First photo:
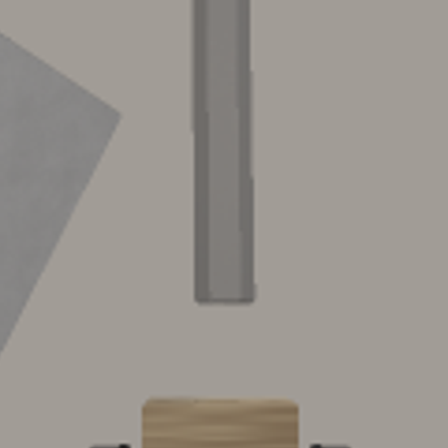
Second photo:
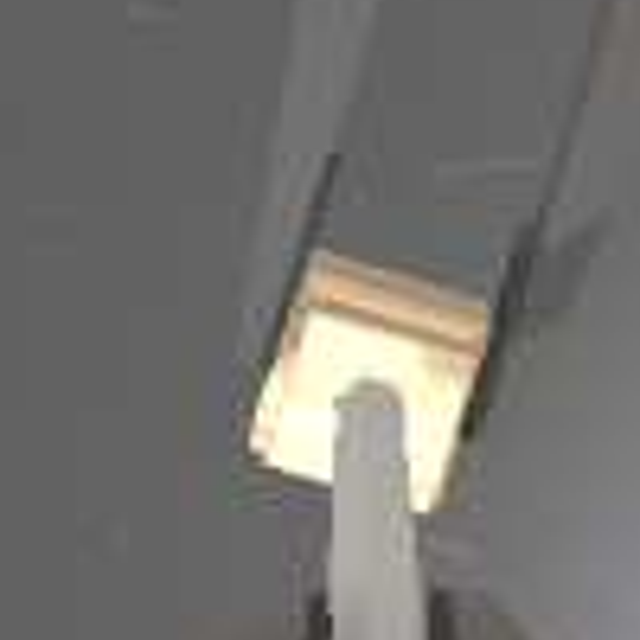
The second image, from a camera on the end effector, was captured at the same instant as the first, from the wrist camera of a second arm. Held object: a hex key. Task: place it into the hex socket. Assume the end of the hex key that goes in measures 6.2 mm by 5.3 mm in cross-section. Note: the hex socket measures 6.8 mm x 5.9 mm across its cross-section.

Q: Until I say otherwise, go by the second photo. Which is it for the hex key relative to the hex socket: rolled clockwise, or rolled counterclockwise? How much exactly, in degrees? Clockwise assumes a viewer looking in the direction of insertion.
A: 0 degrees

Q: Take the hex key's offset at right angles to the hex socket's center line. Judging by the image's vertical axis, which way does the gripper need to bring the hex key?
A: Down

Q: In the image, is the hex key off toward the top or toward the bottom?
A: Top
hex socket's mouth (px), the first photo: (218, 399)
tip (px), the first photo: (224, 303)
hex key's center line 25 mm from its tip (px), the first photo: (221, 62)
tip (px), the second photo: (370, 415)
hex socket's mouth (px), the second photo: (370, 413)
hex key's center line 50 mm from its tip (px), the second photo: (376, 600)
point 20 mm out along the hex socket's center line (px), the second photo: (371, 472)
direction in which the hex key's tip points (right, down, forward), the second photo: [-0.01, -0.01, 1.00]
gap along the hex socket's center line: 9.5 mm
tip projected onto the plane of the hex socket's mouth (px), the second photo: (370, 390)
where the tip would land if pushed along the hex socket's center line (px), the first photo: (225, 400)

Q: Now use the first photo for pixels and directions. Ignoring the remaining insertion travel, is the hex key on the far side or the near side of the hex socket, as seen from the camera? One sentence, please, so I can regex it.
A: It is on the near side.

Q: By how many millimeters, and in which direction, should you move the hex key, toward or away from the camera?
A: 1.9 mm away from the camera

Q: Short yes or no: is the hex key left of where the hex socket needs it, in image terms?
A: No
